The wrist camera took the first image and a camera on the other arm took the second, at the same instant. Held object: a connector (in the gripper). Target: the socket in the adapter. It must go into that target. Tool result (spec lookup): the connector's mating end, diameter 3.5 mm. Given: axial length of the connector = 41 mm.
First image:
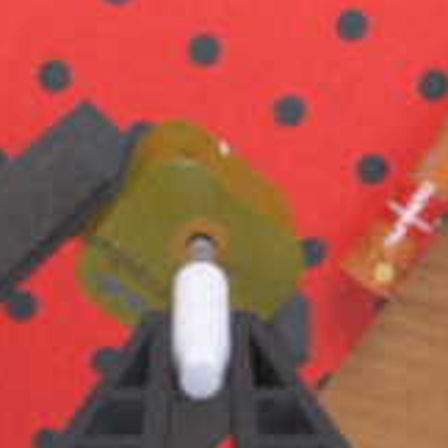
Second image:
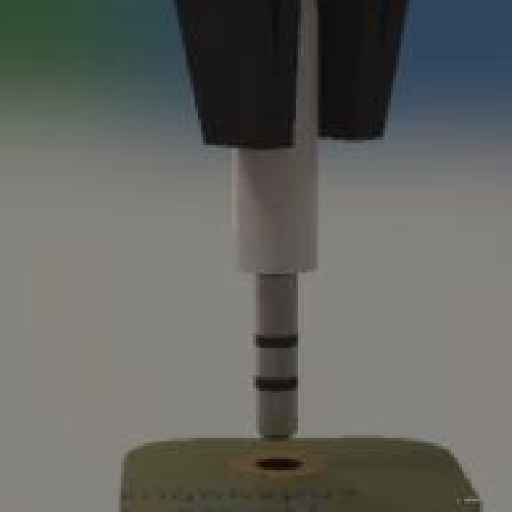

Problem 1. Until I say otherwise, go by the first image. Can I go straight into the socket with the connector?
Yes. It's lined up and straight, so push it straight in.

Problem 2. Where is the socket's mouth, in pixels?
(200, 245)

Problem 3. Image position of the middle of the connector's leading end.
(200, 249)

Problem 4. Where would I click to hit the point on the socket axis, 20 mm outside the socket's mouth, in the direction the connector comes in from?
(203, 299)

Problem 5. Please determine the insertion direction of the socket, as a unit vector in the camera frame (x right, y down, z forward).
[-0.02, -0.29, 0.96]

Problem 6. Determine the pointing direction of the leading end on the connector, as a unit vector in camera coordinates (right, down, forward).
[0.00, -0.29, 0.96]

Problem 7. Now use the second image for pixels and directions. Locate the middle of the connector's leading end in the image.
(277, 436)

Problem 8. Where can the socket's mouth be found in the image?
(278, 464)

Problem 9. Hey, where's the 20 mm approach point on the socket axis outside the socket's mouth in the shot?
(281, 222)

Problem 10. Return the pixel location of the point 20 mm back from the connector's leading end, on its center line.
(275, 193)

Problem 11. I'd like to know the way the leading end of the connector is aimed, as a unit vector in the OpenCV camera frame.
[0.00, 0.99, 0.17]

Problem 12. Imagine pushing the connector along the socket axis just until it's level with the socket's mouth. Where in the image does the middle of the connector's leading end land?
(276, 464)

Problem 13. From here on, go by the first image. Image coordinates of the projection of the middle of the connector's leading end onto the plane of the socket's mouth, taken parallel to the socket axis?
(200, 244)
